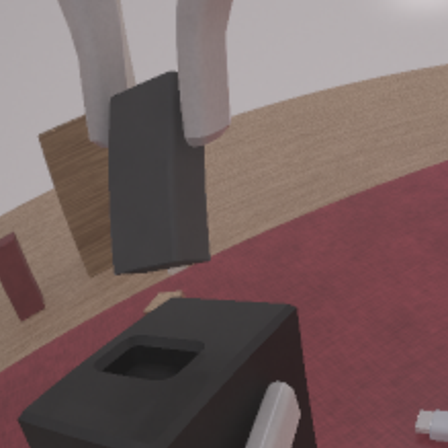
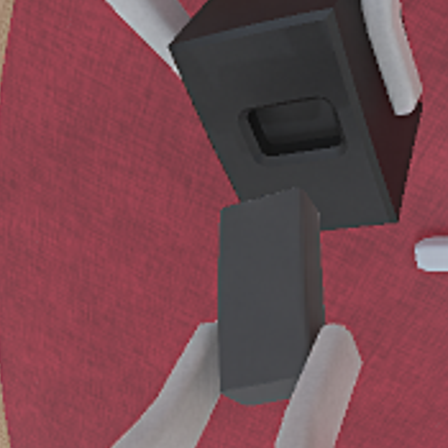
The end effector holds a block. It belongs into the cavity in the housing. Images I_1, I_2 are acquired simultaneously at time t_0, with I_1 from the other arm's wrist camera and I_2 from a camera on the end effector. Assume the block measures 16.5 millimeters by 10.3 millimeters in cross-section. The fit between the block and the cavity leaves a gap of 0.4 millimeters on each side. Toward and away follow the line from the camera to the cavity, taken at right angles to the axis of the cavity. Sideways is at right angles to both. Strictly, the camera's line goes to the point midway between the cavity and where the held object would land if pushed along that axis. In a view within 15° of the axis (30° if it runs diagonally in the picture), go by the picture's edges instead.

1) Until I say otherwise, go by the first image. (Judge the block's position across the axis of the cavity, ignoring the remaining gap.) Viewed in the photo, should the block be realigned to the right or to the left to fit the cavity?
Left
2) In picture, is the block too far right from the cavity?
Yes
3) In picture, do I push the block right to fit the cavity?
No
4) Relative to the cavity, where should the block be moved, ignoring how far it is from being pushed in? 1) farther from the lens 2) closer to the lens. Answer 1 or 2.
2
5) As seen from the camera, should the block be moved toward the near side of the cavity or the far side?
near
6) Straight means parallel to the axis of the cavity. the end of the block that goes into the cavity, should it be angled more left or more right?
right
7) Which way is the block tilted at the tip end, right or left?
Left
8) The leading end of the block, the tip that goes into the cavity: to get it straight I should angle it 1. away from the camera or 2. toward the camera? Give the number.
1
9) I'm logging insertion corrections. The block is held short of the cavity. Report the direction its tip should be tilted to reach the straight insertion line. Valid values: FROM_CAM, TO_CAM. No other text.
FROM_CAM
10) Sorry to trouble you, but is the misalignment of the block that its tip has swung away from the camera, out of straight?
No
